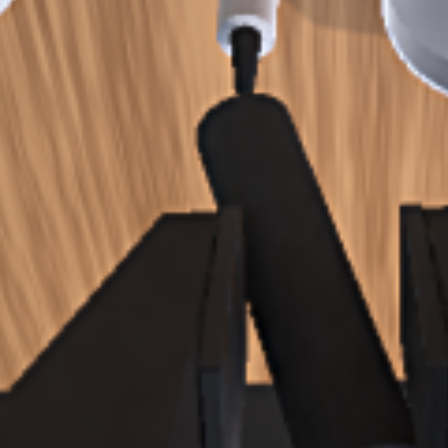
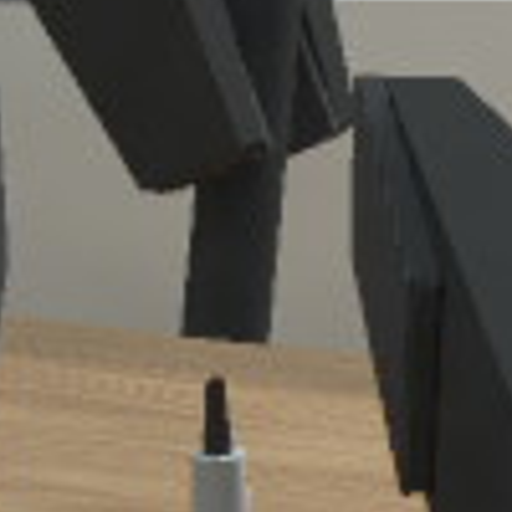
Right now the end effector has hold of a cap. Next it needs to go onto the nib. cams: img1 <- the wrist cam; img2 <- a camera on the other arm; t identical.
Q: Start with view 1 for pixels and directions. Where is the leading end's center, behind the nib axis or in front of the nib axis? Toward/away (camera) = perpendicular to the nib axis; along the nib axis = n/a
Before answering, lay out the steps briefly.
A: View 1: leading end at (243, 129), nib at (244, 89)
View 2: leading end at (224, 341), nib at (215, 379)
Let g be the gap along the axis, d the offset away from view 1's camera, and s the offset to the right in view 1
s ≈ 0.1 mm
In view 1 it looks 4.9 mm out along the axis: 0.66 g + 0.75 d = 4.9
In view 2 it looks 5.1 mm out along the axis: 0.97 g - 0.15 d + 0.2 s = 5.1
Solving: g = 5.5 mm, d = 1.7 mm
Answer: Behind

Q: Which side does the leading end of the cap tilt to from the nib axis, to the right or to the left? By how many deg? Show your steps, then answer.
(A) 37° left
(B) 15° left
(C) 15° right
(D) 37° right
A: Leading end at (243, 129)
30 mm back along its center line: (309, 310)
If it were straight, that would be at (236, 321)
The difference has a component of 72.1 px to the right
At about 9.35 px/mm, that's 72.1 / 9.35 = 7.7 mm
Its tail end leans asin(7.7 / 30) = 15° that way, so its leading end points to the left
Answer: B

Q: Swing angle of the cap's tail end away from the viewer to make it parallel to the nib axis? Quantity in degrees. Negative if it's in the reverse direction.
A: 2
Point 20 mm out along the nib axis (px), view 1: (240, 205)
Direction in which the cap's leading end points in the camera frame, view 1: [-0.29, -0.70, 0.66]
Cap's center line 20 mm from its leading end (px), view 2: (238, 194)
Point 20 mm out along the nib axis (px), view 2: (211, 234)
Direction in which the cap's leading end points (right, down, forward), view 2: [-0.10, 0.99, -0.13]
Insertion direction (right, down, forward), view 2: [0.03, 1.00, 0.09]
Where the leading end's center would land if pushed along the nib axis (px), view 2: (225, 380)
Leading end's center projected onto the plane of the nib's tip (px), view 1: (244, 99)
